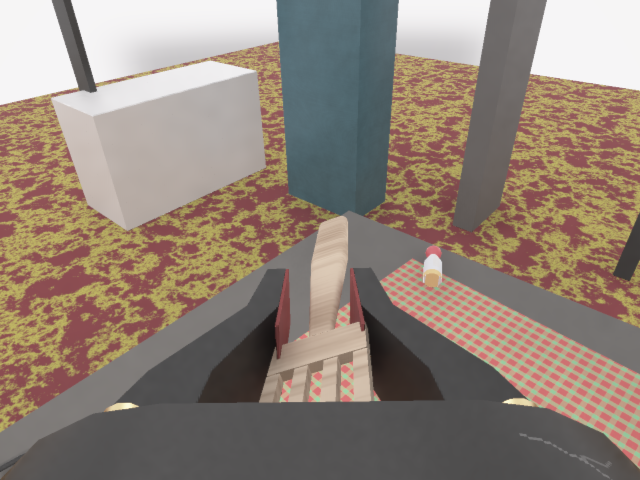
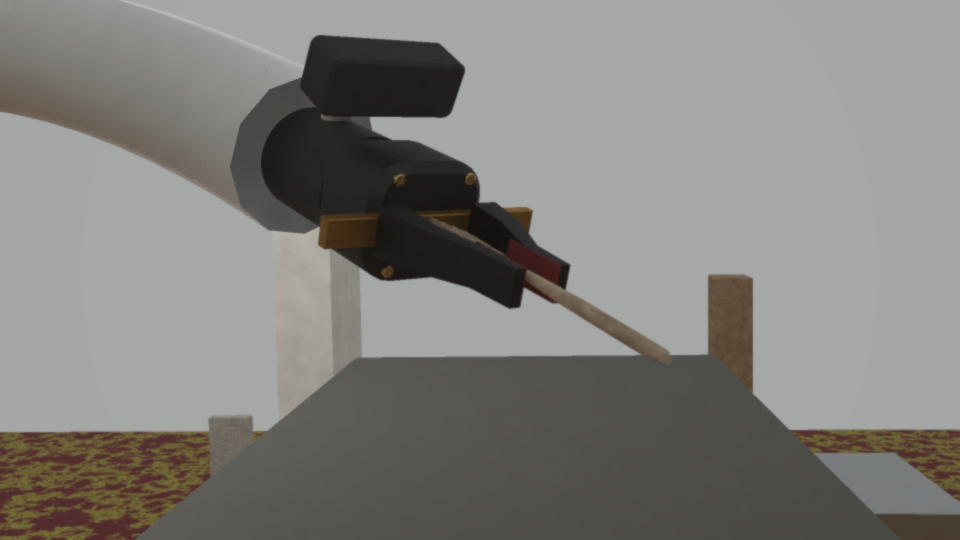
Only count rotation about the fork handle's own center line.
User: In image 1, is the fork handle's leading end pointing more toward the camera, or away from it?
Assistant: Away

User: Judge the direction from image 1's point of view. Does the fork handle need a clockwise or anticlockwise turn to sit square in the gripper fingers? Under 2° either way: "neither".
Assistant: Clockwise
